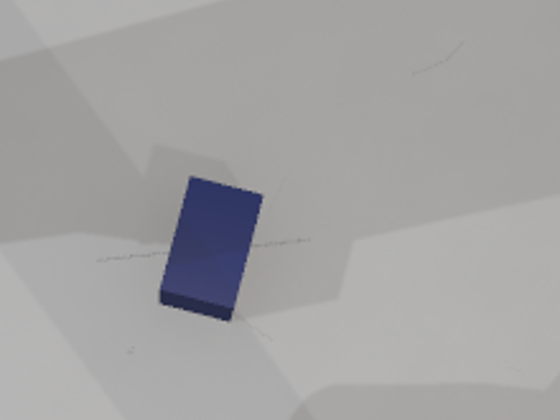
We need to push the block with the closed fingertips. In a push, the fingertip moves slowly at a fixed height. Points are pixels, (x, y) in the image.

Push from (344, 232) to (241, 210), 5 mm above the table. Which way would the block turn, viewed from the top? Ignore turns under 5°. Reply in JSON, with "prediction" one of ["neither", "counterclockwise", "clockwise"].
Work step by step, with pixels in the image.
In the image, it goes mostly left.
The center of mass is at (210, 250).
The push's line passes above the center of mass.
Pushing left, above the center of mass, turns it counterclockwise.
Answer: {"prediction": "counterclockwise"}
